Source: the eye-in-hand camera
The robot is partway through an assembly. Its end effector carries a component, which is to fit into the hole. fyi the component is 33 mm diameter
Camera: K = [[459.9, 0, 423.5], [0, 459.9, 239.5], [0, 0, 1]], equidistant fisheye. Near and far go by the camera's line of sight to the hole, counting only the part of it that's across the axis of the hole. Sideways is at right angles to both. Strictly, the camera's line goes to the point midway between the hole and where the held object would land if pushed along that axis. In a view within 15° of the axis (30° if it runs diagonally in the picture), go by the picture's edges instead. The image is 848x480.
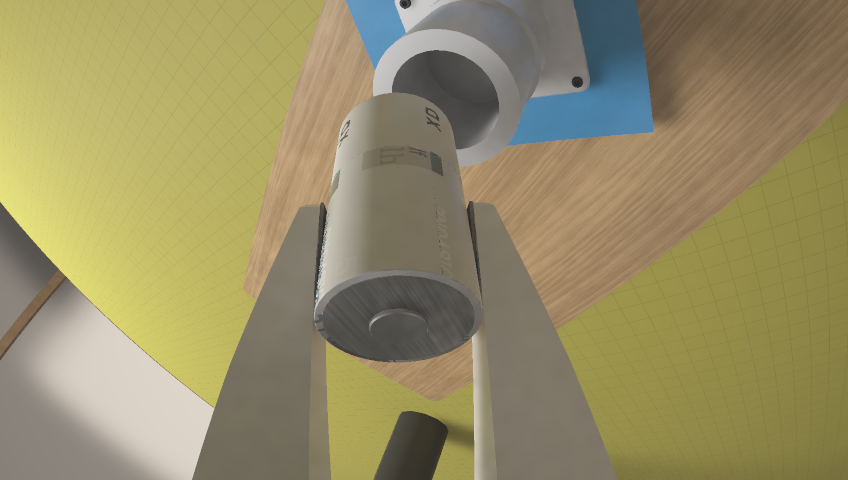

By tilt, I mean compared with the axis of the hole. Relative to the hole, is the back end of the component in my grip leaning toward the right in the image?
Yes
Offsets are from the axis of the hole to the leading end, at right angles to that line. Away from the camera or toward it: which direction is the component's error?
Away from the camera.
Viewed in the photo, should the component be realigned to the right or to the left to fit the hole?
Right
